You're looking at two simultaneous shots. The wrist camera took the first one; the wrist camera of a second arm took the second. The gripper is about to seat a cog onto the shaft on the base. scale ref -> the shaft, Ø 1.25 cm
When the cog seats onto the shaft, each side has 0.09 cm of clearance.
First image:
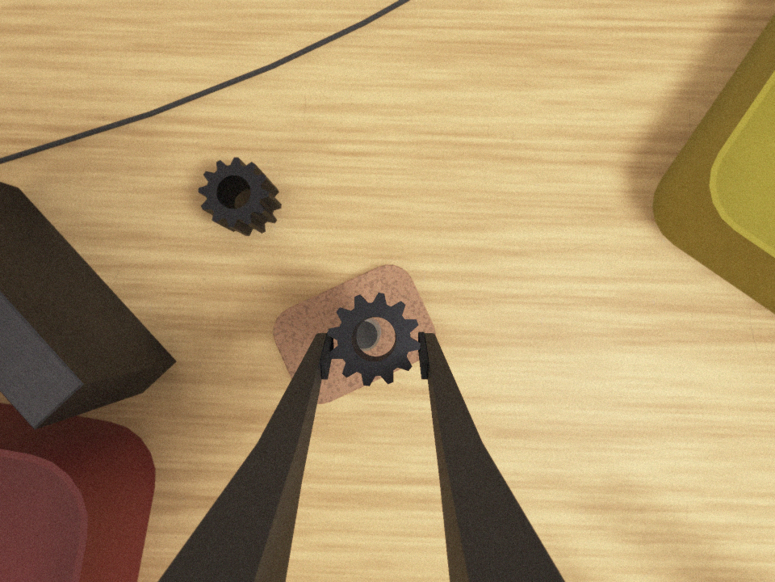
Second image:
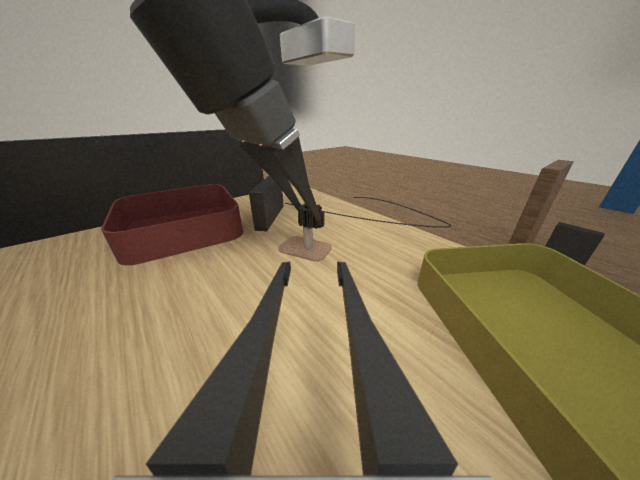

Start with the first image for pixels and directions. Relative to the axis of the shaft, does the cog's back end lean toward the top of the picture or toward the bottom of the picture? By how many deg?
Up, 1°

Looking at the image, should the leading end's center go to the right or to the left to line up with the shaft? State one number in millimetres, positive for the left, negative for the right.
5

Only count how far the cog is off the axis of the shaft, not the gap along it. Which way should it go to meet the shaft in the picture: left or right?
Left
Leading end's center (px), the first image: (375, 336)
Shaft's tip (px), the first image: (363, 334)
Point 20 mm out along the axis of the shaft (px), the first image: (360, 338)
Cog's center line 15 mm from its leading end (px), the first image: (374, 338)
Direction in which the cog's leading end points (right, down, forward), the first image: [0.00, 0.07, 1.00]
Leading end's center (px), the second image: (309, 223)
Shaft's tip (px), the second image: (307, 226)
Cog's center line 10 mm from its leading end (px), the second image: (309, 215)
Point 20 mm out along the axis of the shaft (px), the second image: (307, 212)
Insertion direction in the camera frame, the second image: [0.00, 0.87, 0.49]
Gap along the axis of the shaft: 7 mm
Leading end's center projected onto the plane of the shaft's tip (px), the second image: (310, 227)
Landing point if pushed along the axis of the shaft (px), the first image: (376, 335)
